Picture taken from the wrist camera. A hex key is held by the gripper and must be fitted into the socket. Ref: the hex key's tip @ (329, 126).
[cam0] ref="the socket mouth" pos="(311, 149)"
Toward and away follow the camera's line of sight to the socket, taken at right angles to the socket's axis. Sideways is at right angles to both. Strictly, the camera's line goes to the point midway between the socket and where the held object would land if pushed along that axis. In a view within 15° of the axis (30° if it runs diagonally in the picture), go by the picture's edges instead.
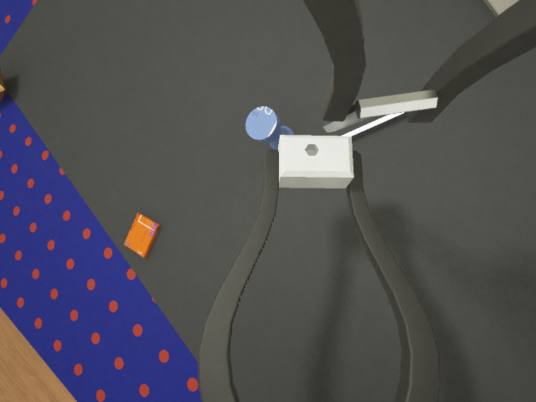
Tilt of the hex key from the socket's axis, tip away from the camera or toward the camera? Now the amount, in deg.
Away, 19°
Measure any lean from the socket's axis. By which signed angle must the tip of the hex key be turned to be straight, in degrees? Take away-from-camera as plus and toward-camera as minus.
-19°
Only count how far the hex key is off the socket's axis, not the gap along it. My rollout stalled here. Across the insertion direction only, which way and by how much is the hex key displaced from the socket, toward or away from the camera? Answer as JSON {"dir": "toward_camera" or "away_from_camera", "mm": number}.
{"dir": "away_from_camera", "mm": 3.8}
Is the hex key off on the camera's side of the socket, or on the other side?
the other side
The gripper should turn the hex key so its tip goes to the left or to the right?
So the tip goes to the right.
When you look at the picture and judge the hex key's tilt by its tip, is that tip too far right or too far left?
The tip is too far left.
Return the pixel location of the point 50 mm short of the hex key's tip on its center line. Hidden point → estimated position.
(370, 107)
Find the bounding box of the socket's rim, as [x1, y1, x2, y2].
[305, 143, 318, 155]
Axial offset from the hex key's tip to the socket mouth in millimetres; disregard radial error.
17.5 mm
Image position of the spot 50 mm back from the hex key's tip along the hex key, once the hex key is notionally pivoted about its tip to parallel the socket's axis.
(365, 39)
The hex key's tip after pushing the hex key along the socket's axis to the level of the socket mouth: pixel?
(321, 144)
